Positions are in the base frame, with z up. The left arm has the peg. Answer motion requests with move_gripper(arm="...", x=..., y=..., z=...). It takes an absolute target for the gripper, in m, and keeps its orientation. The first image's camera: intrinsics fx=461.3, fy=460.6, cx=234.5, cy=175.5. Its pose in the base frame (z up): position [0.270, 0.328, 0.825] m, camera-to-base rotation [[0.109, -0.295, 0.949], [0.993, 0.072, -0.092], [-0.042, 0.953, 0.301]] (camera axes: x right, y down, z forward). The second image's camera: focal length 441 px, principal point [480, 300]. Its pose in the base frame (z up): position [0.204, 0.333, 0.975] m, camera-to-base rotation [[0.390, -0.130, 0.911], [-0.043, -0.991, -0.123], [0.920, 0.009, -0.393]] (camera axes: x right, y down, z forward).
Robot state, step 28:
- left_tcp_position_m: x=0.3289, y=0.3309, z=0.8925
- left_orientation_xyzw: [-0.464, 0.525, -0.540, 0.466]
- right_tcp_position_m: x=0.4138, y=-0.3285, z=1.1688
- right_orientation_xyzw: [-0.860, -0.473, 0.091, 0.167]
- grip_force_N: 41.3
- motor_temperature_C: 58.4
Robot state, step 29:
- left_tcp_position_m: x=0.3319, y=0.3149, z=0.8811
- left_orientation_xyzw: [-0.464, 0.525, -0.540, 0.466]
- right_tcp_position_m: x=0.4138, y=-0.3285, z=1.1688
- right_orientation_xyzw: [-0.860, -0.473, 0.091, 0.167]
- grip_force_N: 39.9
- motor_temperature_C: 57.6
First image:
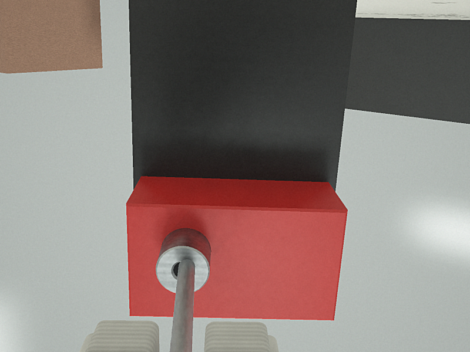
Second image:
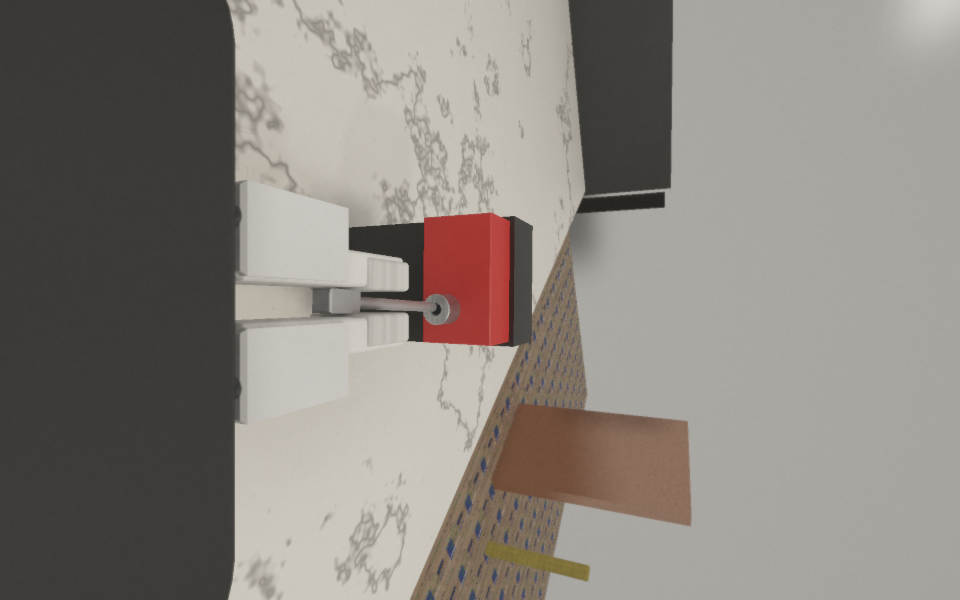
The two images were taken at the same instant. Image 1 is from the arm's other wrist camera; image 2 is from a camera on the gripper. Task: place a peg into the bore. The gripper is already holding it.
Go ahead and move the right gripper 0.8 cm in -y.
move_gripper(arm="right", x=0.4138, y=-0.3365, z=1.1688)
